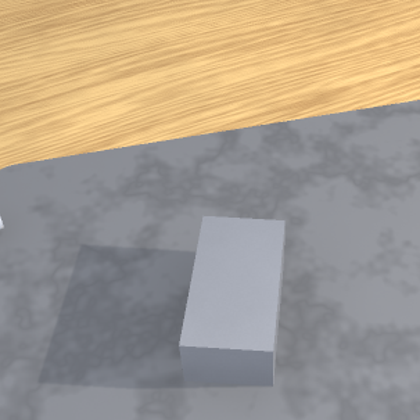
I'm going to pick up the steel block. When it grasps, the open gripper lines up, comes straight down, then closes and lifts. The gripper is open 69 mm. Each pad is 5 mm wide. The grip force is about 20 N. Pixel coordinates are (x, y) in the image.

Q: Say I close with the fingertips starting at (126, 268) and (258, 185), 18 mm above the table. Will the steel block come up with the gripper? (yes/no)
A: no
